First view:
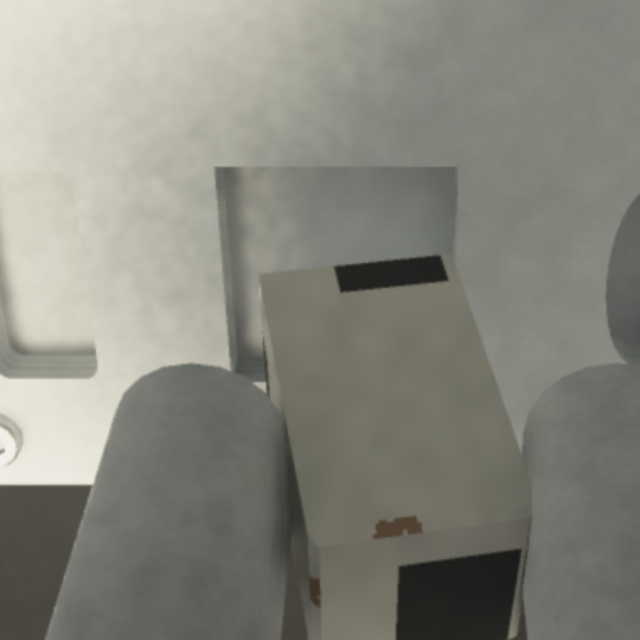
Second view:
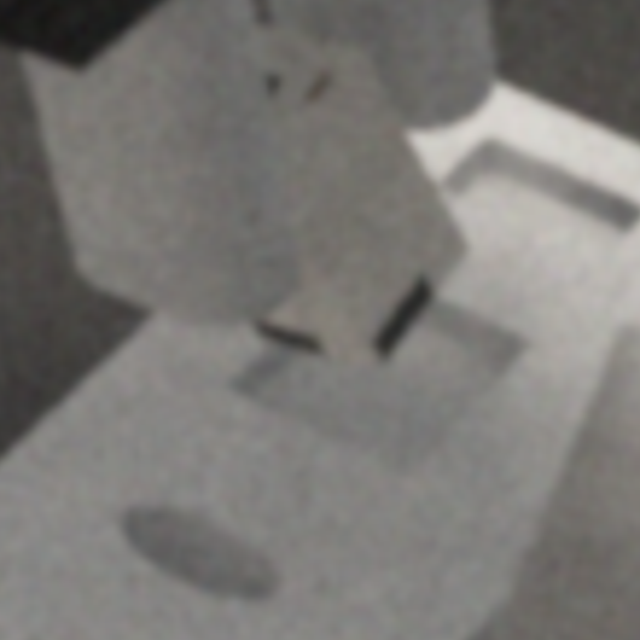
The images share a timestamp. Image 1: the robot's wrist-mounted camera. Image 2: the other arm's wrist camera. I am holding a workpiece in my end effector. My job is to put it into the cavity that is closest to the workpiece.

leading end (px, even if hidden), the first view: (354, 331)
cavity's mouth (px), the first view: (339, 279)
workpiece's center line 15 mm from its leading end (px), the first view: (388, 462)
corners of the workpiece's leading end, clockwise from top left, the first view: (265, 274), (441, 255), (433, 382), (273, 401)
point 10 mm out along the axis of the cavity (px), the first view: (334, 327)
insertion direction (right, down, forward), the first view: [0.00, -0.53, 0.85]
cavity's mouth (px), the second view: (381, 364)
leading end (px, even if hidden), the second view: (364, 297)
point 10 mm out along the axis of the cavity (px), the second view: (377, 290)
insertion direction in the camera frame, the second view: [-0.01, 0.70, 0.71]
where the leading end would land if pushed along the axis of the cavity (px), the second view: (369, 374)
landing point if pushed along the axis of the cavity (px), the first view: (358, 281)
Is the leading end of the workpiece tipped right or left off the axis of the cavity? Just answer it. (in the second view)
right
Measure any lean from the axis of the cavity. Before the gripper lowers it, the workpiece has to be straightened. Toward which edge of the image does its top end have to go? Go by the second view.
Right
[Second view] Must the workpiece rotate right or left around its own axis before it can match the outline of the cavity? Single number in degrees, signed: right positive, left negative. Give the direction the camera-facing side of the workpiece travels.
0.0
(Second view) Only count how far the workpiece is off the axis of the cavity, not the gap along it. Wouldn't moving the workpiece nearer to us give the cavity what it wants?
No
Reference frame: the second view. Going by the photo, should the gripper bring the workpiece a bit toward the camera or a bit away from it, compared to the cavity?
A bit away from the camera, 1 mm.
